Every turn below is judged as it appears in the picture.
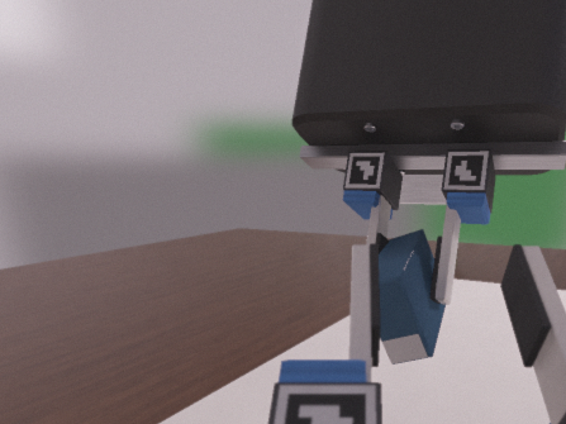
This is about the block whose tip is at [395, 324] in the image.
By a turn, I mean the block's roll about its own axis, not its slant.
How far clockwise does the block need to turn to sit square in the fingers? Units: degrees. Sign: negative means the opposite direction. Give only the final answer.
19
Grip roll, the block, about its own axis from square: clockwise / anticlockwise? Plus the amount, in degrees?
anticlockwise, 19°
